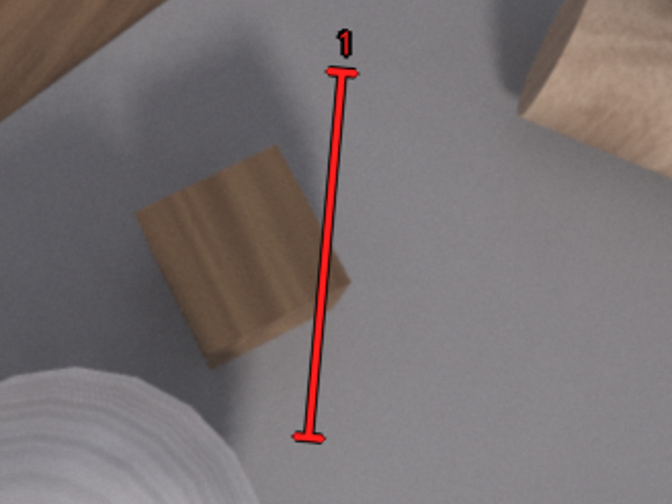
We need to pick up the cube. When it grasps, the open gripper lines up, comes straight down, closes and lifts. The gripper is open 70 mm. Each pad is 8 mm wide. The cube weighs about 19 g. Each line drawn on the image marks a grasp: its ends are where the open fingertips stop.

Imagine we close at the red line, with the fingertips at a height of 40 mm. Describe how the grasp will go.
The fingers miss it, and close on air.
